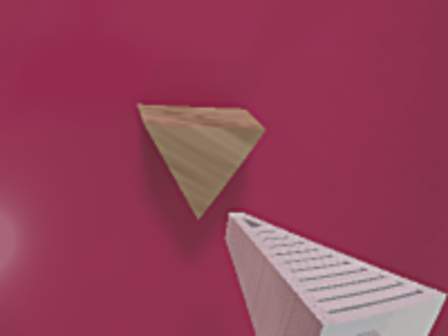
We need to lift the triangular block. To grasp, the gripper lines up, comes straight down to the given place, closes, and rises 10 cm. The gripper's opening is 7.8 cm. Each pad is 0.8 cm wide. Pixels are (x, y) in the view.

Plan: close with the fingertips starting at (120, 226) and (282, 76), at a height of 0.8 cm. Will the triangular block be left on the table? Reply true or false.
false
